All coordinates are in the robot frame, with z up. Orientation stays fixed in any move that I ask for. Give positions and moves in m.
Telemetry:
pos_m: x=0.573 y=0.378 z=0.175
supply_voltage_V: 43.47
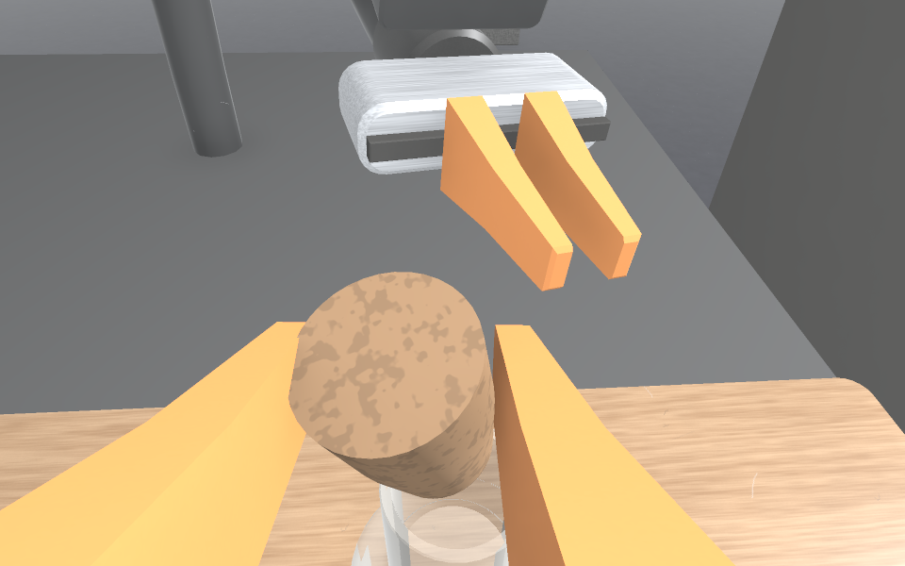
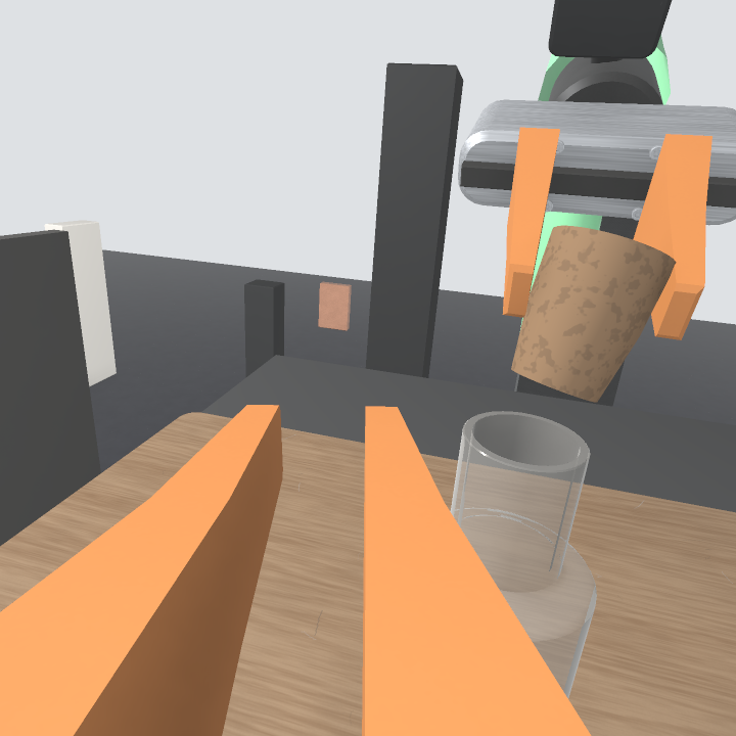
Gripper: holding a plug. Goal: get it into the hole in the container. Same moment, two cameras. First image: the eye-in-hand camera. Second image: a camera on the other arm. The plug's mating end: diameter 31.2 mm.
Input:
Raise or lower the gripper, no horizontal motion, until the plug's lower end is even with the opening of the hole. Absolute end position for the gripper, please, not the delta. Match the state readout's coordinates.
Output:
x=0.573 y=0.378 z=0.157
